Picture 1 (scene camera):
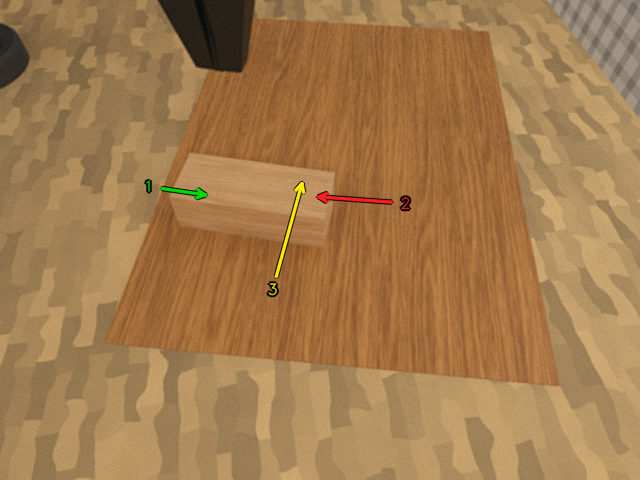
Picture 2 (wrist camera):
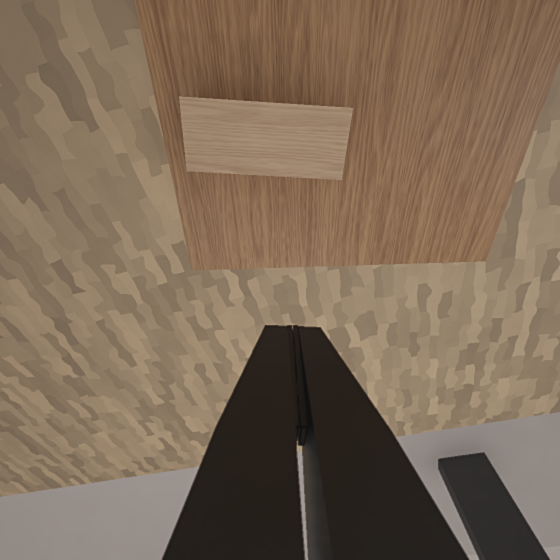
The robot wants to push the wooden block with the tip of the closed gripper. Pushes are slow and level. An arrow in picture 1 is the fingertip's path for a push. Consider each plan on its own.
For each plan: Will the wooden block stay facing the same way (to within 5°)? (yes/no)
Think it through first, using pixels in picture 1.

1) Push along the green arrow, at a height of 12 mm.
Center of mass: (256, 199)
Path: (162, 188) to (205, 194)
The line of the push goes through the center of mass.
That leaves almost no lever to turn it.
Answer: yes

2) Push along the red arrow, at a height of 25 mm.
Center of mass: (256, 199)
Path: (391, 202) to (318, 196)
Looking along the push, its line passes 2 mm left of the center of mass.
That leaves almost no lever to turn it.
Answer: yes
